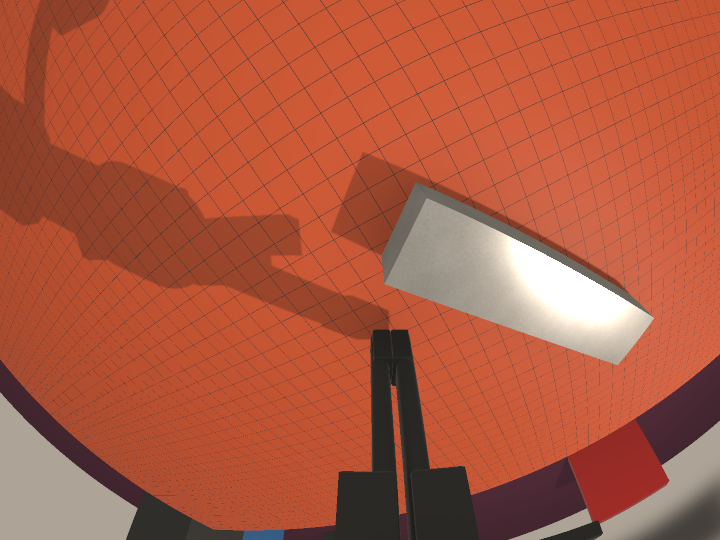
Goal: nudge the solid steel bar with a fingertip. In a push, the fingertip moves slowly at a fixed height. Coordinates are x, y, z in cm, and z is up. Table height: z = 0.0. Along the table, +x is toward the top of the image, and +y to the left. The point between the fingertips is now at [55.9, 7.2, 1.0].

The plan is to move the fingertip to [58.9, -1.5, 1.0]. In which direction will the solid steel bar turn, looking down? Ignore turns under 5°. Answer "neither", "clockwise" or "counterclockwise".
neither

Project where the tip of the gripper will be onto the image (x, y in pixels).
[556, 292]

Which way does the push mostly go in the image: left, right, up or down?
right

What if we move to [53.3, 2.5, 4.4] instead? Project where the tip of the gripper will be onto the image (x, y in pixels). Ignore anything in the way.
[483, 421]

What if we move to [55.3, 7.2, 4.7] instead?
[392, 406]
